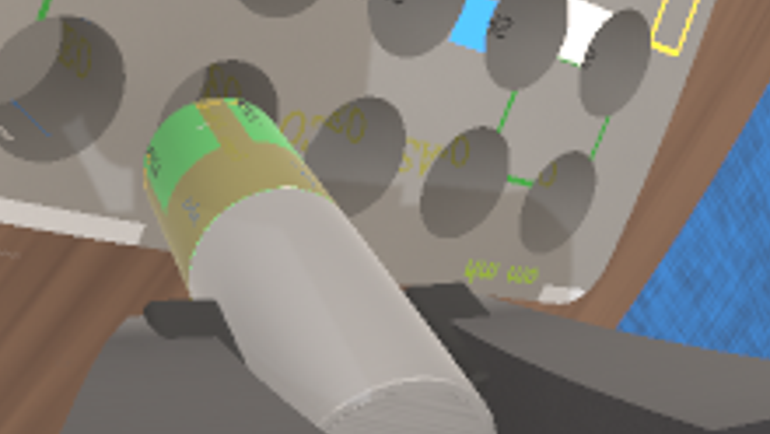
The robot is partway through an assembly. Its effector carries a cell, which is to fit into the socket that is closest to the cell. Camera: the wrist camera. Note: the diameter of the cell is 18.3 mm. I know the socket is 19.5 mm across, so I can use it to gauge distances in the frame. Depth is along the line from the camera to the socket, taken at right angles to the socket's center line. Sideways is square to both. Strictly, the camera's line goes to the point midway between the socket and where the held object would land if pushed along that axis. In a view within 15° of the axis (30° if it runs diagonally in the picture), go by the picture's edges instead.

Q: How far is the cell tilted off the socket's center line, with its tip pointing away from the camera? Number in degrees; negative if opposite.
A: +15.1
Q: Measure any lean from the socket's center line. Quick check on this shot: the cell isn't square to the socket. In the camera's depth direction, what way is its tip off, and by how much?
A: Away from the camera, 15.1°
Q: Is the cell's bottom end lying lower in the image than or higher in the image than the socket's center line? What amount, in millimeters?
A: 4.2 mm lower
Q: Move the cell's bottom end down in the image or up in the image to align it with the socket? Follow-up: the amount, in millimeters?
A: 4.2 mm up
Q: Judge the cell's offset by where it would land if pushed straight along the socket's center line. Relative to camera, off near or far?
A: Near
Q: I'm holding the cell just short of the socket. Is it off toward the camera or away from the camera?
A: It's off toward the camera.
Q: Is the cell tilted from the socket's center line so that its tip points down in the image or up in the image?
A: up
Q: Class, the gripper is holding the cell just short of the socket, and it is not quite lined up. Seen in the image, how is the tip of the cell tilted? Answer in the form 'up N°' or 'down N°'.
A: up 8.9°
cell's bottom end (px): x=213, y=165
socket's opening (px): x=218, y=128
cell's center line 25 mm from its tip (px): x=265, y=254
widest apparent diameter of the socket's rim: 145 px
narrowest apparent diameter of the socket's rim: 110 px
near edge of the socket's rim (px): x=173, y=93
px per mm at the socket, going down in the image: 7.5
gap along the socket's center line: 10.2 mm
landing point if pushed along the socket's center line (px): x=174, y=134
